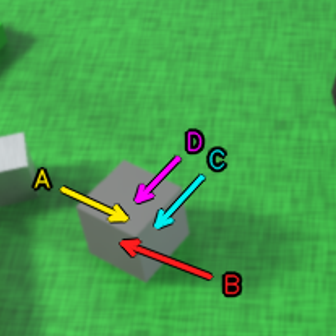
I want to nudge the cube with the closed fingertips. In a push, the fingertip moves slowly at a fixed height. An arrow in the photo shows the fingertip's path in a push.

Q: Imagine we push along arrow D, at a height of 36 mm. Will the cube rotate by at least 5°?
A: No.
